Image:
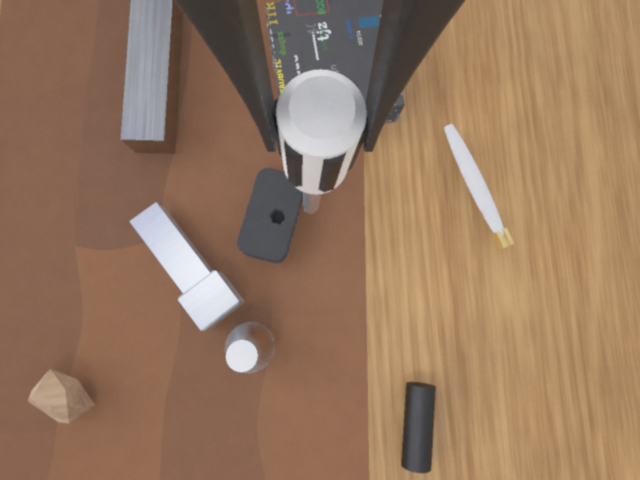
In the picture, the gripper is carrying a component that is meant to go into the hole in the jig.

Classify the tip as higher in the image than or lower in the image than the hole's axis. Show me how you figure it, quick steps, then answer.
Tip at (310, 207), hole at (277, 216)
Gap along the axis ≈ 18.9 mm
Pushed straight in, it lands at (309, 213)
Its miss has a component of 3.1 px up in the image
Scale that way ≈ 1.8 px/mm
Offset = 3.1 / 1.8 = 1.7 mm
Final answer: Higher
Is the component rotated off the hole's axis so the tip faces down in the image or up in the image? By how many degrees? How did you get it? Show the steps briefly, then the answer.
Tip at (310, 207)
50 mm back along its center line: (313, 183)
If it were straight, that would be at (314, 181)
The difference has a component of 2.4 px down in the image
At about 2.48 px/mm, that's 2.4 / 2.48 = 1.0 mm
Its tail end leans asin(1.0 / 50) = 1° that way, so its tip points up in the image
Final answer: 1° up
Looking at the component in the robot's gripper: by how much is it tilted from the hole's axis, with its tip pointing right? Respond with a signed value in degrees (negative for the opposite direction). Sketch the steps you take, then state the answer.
Tip at (310, 207)
50 mm back along its center line: (313, 183)
If it were straight, that would be at (314, 181)
The difference has a component of 0.8 px left
At about 2.54 px/mm, that's 0.8 / 2.54 = 0.3 mm
Its tail end leans asin(0.3 / 50) = 0° that way
Final answer: 0
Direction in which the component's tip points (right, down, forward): [-0.04, 0.11, 0.99]
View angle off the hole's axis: 11°
